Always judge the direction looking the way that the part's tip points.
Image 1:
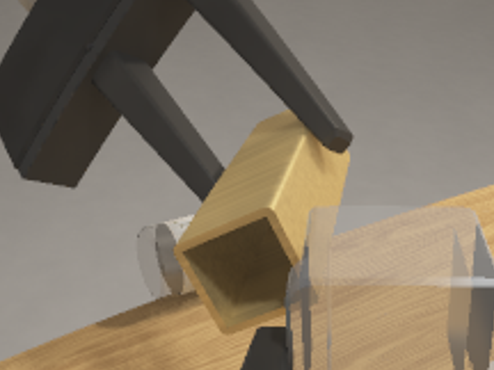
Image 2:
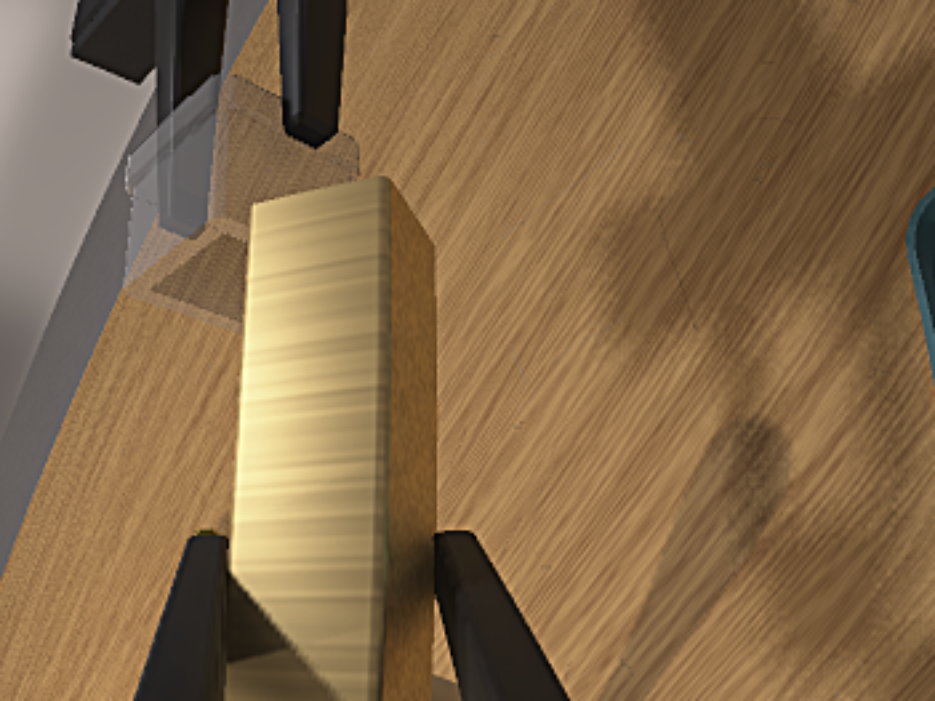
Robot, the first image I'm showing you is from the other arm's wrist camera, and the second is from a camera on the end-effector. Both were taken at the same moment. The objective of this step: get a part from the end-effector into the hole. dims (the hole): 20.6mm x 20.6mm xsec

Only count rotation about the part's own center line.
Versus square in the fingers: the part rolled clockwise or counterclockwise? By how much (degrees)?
Counterclockwise, 27 degrees

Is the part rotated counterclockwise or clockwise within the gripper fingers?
Counterclockwise

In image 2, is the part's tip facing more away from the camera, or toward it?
Away

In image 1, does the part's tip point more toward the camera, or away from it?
Toward
